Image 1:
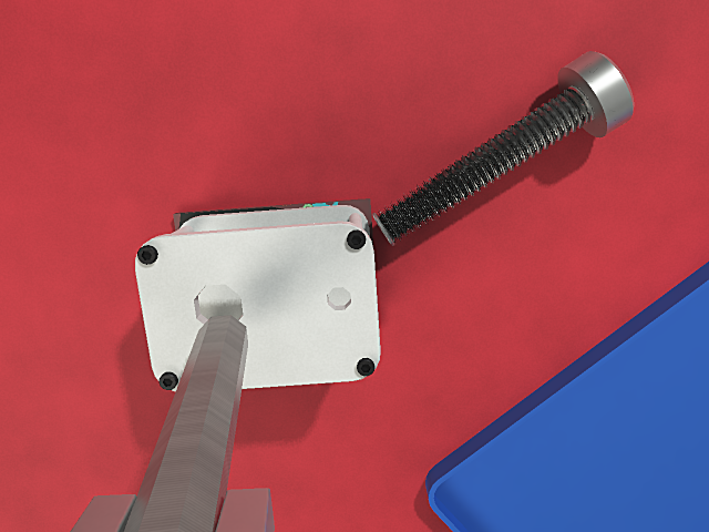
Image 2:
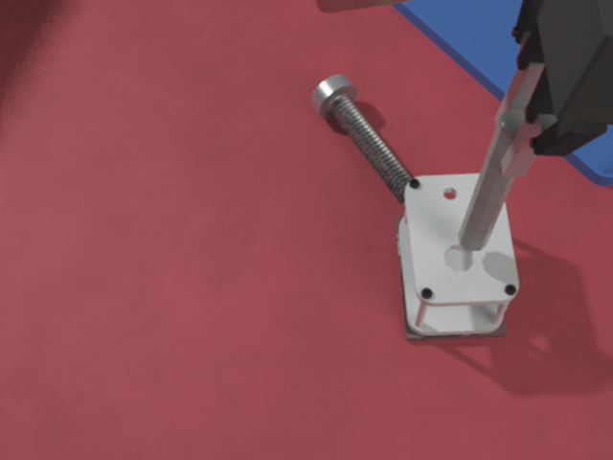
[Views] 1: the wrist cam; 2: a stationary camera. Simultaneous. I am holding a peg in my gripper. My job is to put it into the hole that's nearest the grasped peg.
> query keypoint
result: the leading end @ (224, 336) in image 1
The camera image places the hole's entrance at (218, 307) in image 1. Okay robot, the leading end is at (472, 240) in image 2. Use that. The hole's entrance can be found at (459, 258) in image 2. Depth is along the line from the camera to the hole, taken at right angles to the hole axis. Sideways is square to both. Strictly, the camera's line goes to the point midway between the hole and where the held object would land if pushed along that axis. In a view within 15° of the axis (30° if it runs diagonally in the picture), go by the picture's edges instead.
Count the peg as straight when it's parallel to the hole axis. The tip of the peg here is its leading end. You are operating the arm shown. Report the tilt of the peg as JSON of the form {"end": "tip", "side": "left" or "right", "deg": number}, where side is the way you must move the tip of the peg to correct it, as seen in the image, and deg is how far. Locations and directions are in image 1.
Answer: {"end": "tip", "side": "right", "deg": 7}
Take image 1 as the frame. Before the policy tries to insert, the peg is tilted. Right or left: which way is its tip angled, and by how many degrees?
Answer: Left, 7 degrees
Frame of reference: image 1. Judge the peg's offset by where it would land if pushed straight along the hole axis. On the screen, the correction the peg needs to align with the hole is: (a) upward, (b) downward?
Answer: (a) upward
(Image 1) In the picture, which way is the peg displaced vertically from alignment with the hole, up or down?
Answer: Down
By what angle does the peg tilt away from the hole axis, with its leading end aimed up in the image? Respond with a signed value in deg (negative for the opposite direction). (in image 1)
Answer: 4
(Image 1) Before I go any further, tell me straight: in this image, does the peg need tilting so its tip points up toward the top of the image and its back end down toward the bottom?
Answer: No
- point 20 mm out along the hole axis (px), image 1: (202, 328)
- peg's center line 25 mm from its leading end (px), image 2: (482, 213)
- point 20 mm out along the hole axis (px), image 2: (464, 241)
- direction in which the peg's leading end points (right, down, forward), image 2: [-0.04, 0.56, 0.83]
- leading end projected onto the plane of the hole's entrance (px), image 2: (468, 250)
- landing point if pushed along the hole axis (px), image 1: (232, 322)
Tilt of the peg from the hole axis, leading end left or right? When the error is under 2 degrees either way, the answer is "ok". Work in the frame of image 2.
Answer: ok
